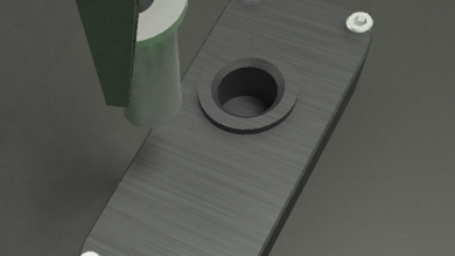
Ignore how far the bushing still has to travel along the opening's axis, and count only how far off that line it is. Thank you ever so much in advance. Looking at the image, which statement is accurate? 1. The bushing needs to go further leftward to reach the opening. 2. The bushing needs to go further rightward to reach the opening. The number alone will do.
2

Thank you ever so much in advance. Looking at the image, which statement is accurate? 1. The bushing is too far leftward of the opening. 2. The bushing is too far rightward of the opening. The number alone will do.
1

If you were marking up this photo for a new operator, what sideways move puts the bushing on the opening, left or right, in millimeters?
Right, 23.7 mm

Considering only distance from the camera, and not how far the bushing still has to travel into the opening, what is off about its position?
It is too close to the camera

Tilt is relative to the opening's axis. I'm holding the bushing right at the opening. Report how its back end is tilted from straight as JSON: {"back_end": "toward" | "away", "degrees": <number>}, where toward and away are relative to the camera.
{"back_end": "toward", "degrees": 3}

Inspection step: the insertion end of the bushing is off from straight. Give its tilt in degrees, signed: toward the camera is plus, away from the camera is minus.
-3°
